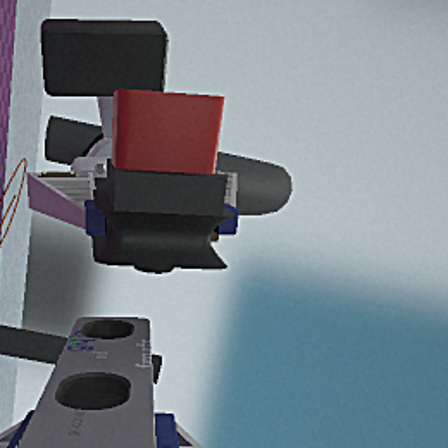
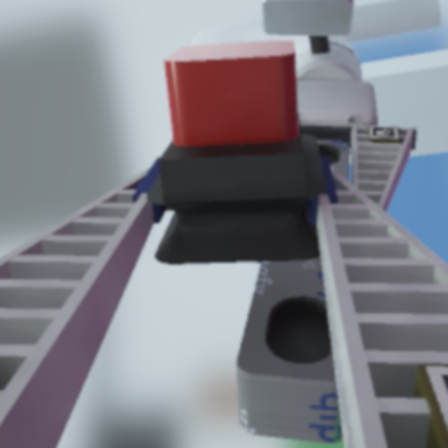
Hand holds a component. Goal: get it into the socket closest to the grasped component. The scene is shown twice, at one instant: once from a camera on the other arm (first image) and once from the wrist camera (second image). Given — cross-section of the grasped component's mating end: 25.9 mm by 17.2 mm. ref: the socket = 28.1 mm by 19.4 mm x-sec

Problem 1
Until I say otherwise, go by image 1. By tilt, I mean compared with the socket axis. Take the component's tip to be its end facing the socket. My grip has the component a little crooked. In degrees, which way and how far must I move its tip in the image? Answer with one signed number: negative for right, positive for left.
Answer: -3°
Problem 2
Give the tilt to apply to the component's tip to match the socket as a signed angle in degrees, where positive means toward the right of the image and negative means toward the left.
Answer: +3°
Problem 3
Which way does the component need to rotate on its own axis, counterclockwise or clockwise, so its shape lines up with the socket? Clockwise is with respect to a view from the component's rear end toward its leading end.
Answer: clockwise
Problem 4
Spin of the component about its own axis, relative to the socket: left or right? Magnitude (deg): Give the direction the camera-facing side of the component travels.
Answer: right, 6°
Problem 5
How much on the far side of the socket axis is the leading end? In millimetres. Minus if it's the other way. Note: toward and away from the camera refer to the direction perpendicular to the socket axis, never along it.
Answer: -8.0
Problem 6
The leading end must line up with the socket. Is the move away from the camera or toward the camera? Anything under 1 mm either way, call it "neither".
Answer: away
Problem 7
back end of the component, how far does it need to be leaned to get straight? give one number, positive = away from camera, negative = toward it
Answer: +5°
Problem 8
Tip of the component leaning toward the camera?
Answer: No
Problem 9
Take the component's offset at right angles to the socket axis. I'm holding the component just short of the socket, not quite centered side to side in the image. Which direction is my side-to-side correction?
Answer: Leftward.
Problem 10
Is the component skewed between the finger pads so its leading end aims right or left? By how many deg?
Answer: left, 3°
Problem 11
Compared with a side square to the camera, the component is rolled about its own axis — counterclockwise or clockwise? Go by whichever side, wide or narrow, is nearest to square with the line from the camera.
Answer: counterclockwise
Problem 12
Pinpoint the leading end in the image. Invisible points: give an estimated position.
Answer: (152, 266)
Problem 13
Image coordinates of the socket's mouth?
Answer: (107, 328)
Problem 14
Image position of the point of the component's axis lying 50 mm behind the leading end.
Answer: (164, 111)
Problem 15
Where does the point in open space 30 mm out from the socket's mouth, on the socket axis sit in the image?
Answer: (107, 252)
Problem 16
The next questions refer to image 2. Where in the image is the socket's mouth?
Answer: (302, 327)
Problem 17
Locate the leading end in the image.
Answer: (247, 235)
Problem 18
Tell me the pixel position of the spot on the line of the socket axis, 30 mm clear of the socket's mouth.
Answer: (303, 241)
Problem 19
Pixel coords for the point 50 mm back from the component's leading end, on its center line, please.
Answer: (234, 66)
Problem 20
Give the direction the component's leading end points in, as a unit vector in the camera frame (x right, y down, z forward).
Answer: [0.06, 0.95, 0.32]
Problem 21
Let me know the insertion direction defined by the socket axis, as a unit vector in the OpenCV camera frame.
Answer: [0.02, 0.91, 0.41]
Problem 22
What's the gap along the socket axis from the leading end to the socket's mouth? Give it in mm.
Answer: 26.3 mm
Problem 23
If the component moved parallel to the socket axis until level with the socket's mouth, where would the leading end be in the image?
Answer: (249, 306)
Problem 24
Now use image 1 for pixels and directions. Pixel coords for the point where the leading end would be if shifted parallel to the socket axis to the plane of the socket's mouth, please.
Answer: (150, 334)
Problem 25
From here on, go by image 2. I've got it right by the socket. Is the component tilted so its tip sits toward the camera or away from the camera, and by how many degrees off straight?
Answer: Tip toward the camera, 5°
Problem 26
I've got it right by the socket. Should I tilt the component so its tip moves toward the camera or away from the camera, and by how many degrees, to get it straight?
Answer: Tip away from the camera, 5°
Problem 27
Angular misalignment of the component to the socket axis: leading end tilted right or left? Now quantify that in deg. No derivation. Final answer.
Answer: right, 2°
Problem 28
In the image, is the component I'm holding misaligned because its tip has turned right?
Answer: Yes
